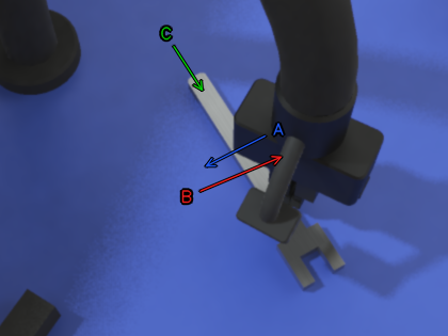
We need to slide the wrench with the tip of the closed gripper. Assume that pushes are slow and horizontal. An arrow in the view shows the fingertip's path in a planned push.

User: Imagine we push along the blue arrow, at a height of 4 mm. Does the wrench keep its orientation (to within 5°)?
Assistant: No
